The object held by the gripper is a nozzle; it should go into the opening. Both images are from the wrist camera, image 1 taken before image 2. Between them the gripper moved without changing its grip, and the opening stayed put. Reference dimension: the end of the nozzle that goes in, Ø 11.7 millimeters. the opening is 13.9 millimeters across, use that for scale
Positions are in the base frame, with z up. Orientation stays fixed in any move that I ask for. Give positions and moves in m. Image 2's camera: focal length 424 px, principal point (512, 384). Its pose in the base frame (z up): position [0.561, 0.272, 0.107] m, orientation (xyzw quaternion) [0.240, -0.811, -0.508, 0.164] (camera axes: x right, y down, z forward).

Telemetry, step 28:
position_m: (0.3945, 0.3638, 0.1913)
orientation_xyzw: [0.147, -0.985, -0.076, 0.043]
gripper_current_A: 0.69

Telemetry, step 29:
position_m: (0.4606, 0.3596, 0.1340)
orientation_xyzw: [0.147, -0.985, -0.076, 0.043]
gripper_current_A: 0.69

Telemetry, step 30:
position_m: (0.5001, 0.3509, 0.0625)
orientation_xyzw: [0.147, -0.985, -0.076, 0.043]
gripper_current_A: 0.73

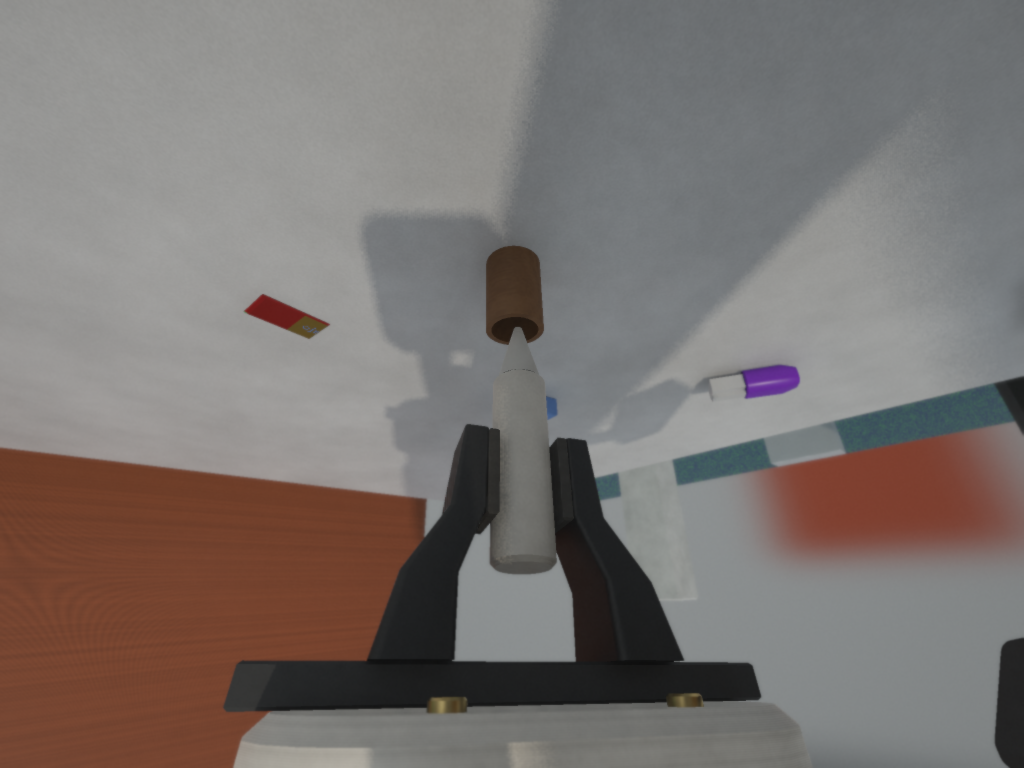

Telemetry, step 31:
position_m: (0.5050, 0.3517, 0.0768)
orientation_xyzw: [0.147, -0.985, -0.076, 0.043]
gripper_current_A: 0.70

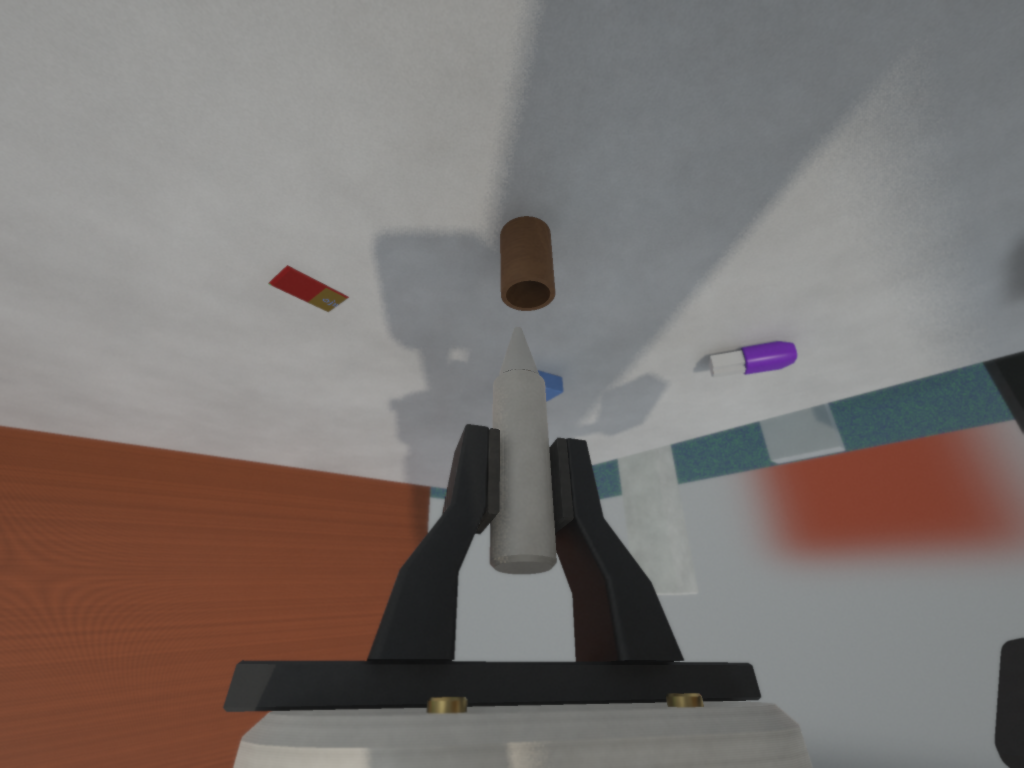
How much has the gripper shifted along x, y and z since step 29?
(0.0444, -0.0079, -0.0572)
